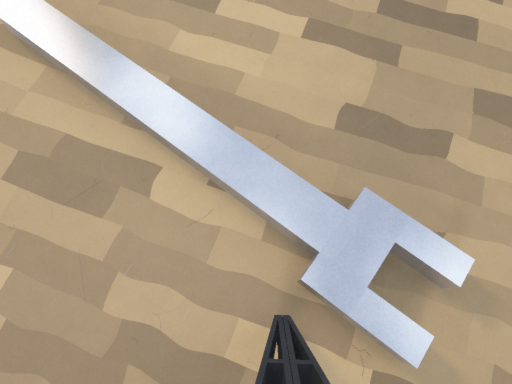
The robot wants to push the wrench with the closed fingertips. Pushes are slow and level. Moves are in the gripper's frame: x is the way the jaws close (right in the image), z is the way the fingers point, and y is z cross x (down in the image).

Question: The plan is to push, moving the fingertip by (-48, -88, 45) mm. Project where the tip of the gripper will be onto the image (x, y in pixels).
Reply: (183, 96)

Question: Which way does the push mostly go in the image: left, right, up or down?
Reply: up

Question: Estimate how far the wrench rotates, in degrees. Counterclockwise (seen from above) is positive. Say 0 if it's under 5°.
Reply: 0
